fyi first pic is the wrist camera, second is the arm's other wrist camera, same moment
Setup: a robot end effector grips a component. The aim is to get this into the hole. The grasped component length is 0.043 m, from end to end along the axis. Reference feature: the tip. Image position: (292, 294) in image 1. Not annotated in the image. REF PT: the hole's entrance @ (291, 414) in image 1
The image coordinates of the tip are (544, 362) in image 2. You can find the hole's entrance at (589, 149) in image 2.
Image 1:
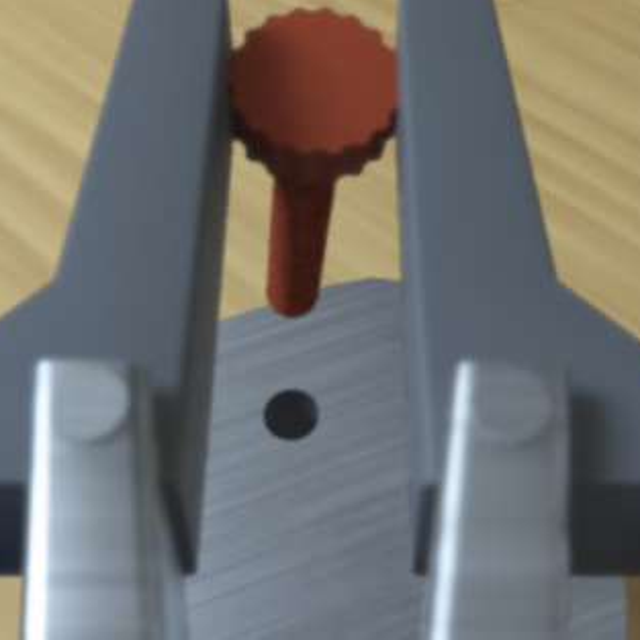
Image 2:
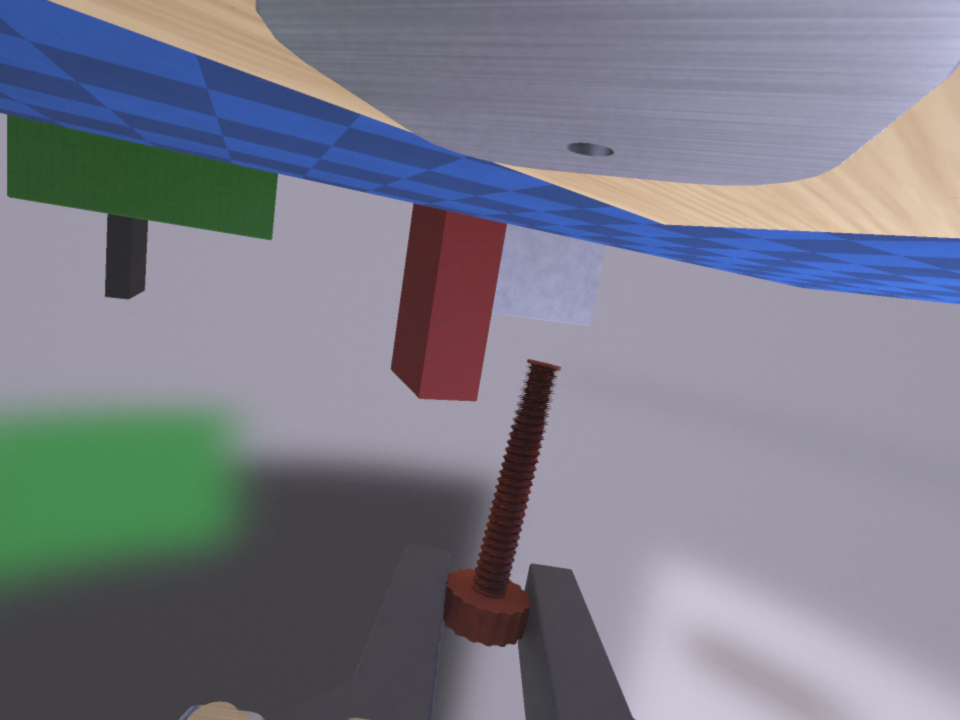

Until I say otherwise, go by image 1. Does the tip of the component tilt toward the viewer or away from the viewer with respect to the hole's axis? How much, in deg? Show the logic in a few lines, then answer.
Tip at (292, 294)
30 mm back along its center line: (307, 158)
If it were straight, that would be at (282, 112)
The difference has a component of 44.2 px toward the viewer
At about 8.24 px/mm, that's 44.2 / 8.24 = 5.4 mm
Its rear end leans asin(5.4 / 30) = 10° that way, so its tip points away from the viewer
Final answer: 10° away

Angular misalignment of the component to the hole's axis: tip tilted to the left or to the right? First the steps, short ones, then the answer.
Tip at (292, 294)
30 mm back along its center line: (307, 158)
If it were straight, that would be at (282, 112)
The difference has a component of 21.5 px to the right
At about 10.96 px/mm, that's 21.5 / 10.96 = 2.0 mm
Its rear end leans asin(2.0 / 30) = 4° that way, so its tip points to the left
Final answer: left

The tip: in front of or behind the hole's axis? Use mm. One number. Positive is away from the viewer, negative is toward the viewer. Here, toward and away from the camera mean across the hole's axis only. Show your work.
Image 1: tip at (292, 294), hole at (291, 414)
Image 2: tip at (544, 362), hole at (589, 149)
Let g be the gap along the axis, d the offset away from image 1's camera, and s the offset to the right in image 1
s ≈ 1.0 mm
In image 1 it looks 12.8 mm out along the axis: 0.48 g + 0.88 d - 0.01 s = 12.8
In image 2 it looks 32.3 mm out along the axis: 0.97 g + 0.24 d - 0.02 s = 32.3
Solving: g = 34.4 mm, d = -4.2 mm
Final answer: -4.2

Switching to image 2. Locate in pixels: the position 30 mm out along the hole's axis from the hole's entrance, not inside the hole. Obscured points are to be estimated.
(553, 335)

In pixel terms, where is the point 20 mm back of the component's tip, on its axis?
(515, 481)

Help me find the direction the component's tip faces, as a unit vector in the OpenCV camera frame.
[0.24, -0.97, 0.00]

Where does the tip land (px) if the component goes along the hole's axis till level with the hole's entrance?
(587, 142)

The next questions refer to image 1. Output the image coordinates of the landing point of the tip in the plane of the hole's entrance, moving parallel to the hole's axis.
(300, 441)
